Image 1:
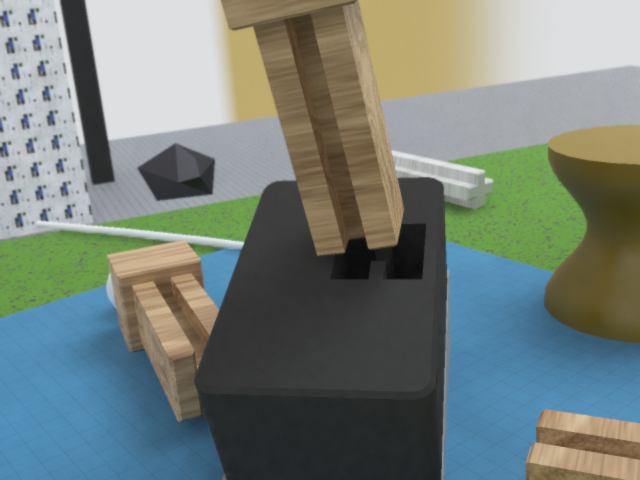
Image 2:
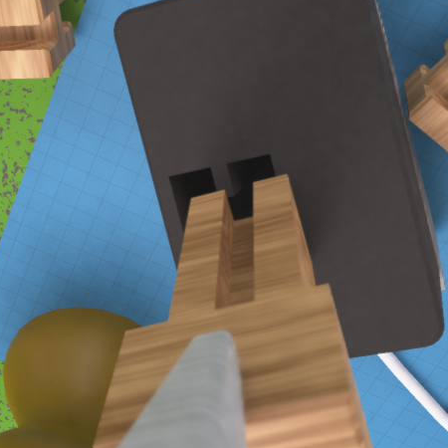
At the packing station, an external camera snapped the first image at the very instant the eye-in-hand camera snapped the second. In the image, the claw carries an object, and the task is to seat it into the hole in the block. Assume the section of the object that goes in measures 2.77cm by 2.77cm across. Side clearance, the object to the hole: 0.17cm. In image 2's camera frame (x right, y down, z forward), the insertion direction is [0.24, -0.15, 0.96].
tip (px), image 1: (362, 234)
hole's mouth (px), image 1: (379, 250)
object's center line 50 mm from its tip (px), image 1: (329, 99)
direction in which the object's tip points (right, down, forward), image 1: [0.24, 0.88, 0.42]
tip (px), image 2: (251, 229)
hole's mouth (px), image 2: (231, 216)
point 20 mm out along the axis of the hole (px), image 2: (216, 234)
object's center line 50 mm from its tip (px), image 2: (252, 315)
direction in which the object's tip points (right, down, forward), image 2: [0.06, -0.28, 0.96]
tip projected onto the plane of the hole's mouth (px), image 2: (254, 225)
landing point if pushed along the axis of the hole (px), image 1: (363, 244)

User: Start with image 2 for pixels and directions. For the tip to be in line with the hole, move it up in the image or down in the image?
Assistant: up

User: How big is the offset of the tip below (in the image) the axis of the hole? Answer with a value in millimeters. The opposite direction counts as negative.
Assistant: 2

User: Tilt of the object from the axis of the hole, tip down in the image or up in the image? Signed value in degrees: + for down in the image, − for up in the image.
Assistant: -8

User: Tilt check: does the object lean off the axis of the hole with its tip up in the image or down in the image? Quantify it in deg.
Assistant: up, 8°

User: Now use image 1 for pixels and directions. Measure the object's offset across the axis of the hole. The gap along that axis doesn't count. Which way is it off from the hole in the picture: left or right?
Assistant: Left

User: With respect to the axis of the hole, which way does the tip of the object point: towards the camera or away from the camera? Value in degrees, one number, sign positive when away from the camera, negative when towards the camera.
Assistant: -11

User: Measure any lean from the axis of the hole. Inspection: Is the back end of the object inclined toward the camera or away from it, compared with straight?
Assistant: The back end is inclined 11° away from the camera.
